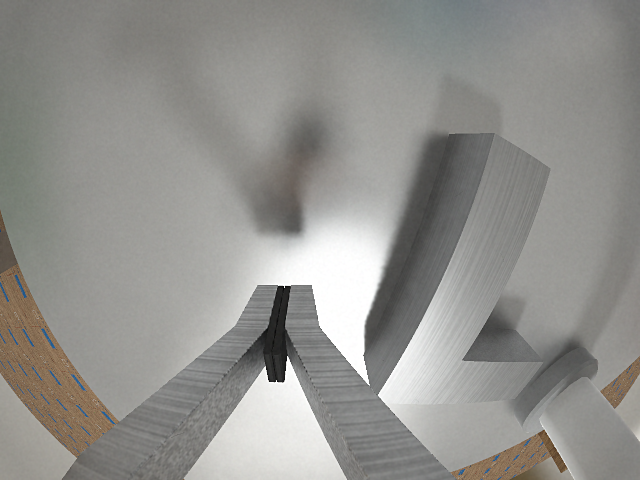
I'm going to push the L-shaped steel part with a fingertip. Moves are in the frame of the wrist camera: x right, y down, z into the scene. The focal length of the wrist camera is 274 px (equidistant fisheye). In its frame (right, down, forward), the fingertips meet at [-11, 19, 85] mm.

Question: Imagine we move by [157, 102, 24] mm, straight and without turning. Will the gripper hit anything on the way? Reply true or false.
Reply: true

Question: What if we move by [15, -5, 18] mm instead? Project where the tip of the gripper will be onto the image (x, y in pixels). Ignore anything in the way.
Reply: [331, 275]

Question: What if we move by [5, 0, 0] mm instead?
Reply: [301, 299]

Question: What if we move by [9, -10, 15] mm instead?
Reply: [313, 262]

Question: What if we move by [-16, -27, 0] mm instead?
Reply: [235, 215]
